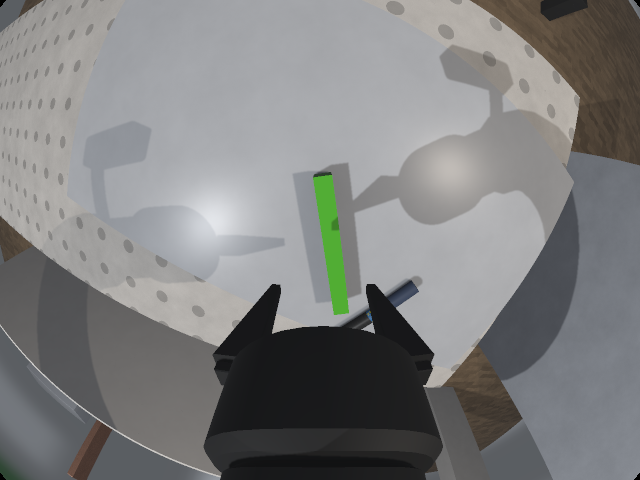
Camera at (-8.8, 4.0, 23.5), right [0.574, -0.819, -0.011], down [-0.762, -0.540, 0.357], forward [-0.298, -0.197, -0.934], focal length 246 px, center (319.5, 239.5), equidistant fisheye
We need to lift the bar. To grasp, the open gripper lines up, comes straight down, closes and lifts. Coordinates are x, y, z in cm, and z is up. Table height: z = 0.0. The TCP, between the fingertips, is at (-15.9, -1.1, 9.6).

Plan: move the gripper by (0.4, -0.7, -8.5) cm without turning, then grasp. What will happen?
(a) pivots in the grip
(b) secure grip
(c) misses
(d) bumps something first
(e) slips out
b

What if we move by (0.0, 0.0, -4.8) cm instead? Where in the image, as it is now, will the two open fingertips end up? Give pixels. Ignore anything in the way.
(289, 258) and (357, 257)

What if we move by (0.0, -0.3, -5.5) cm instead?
(293, 256) and (359, 256)

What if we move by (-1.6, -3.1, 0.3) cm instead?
(305, 326) and (383, 325)

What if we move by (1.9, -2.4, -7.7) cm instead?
(324, 243) and (384, 243)

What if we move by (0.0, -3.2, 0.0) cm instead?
(319, 310) and (398, 307)

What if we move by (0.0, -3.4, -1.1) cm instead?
(322, 303) and (397, 301)

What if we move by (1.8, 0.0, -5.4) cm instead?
(301, 239) and (369, 238)

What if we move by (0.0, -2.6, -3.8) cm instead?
(314, 279) and (382, 278)
